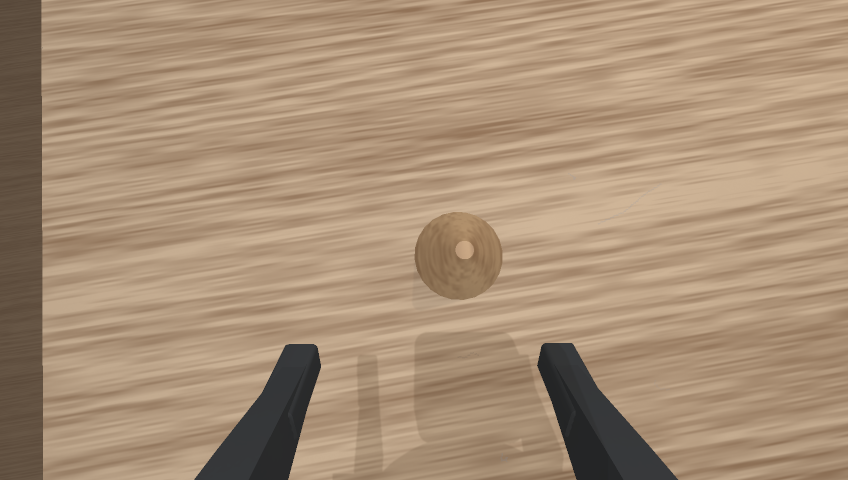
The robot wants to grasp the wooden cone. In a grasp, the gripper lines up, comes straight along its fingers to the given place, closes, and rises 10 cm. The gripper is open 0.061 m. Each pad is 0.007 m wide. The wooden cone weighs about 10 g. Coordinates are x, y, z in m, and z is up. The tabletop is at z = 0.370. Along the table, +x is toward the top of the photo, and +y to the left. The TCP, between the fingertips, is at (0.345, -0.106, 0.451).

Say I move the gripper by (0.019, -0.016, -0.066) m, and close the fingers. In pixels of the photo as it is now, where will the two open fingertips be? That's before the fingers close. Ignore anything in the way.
(395, 286) and (521, 286)

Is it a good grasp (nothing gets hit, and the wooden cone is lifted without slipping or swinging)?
No

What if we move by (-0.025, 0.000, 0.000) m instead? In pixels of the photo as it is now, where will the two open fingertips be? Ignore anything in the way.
(315, 454) and (543, 452)

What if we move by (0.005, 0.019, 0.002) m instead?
(249, 339) and (471, 338)
